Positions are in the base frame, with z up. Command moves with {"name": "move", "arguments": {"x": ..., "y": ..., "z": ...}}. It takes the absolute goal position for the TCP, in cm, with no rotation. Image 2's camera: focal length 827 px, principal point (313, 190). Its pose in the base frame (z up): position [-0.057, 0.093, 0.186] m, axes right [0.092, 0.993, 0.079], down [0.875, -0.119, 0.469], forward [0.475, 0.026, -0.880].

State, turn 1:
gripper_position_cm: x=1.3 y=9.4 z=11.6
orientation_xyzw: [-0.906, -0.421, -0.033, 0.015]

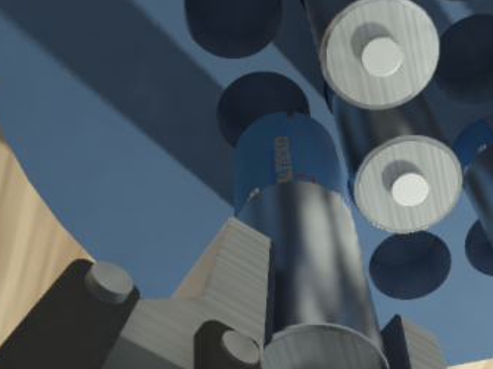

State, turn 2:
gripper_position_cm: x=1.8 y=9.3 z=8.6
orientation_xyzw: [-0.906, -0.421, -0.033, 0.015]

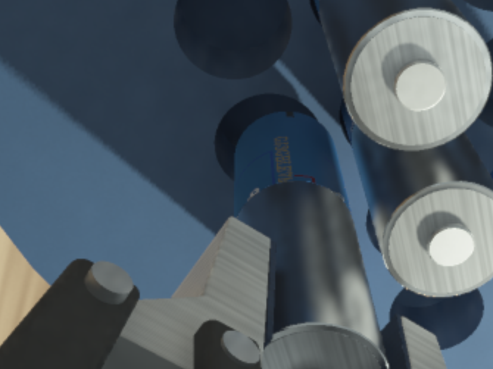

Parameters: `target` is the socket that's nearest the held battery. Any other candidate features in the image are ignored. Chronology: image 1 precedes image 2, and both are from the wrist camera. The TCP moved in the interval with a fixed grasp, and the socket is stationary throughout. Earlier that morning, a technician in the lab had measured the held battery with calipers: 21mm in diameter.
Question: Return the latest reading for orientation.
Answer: [-0.906, -0.421, -0.033, 0.015]
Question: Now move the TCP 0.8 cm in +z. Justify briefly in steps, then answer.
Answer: Now at x=1.8 y=9.3 z=8.6
Move by x=0.0 y=0.0 z=0.8
x: 1.8 + 0.0 = 1.8
y: 9.3 + 0.0 = 9.3
z: 8.6 + 0.8 = 9.4
Answer: {"name": "move", "arguments": {"x": 1.8, "y": 9.3, "z": 9.4}}
